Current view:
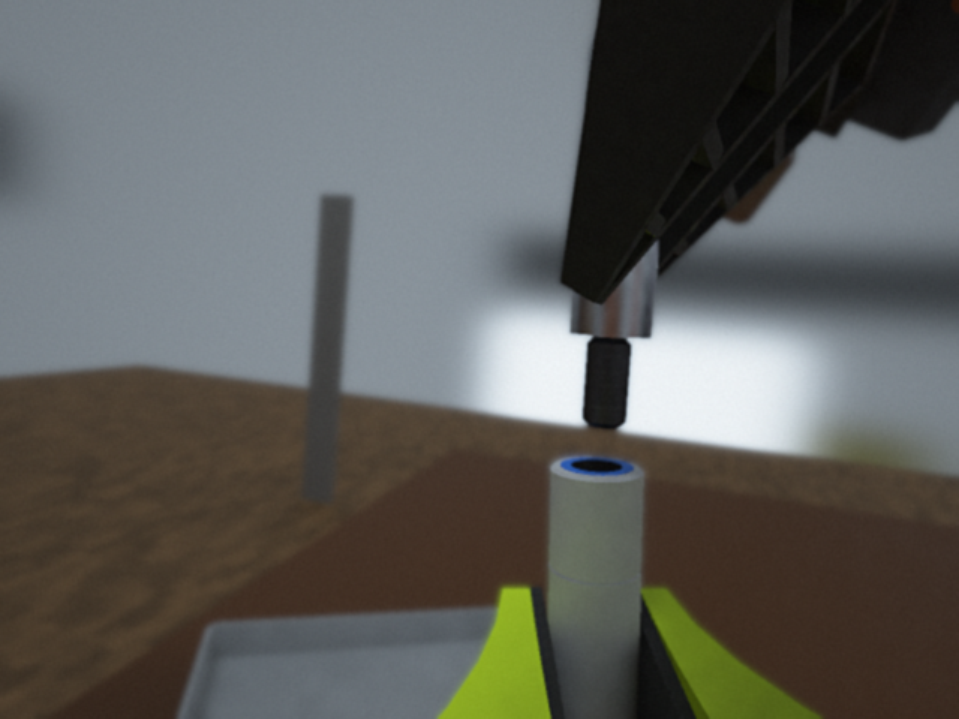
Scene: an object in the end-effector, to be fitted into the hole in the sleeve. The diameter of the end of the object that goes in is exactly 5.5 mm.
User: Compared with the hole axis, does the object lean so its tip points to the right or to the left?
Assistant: left

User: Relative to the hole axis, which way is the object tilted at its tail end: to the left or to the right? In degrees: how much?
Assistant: right, 3 degrees

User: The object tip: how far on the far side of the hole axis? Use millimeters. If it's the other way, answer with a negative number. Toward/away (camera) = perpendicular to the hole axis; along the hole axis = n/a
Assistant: 2

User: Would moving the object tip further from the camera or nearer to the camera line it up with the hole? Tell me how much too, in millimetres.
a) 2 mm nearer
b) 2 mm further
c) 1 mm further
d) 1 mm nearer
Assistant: a

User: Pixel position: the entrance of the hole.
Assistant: (596, 466)

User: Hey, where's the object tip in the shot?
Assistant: (603, 426)

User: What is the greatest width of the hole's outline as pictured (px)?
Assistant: 52 px

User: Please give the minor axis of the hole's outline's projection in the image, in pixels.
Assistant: 13 px

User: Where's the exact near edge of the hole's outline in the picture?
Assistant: (596, 472)

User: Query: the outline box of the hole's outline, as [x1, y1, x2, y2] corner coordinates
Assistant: [570, 459, 622, 472]

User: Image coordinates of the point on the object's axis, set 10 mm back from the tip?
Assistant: (609, 344)

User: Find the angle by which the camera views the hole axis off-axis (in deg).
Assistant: 76 degrees

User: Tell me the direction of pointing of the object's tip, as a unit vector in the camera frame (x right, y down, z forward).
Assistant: [-0.05, 1.00, 0.08]

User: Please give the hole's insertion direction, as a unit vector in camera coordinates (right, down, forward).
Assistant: [-0.01, 1.00, 0.09]

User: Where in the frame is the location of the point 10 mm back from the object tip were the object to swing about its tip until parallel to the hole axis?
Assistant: (605, 344)

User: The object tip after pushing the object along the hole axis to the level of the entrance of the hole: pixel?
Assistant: (602, 463)
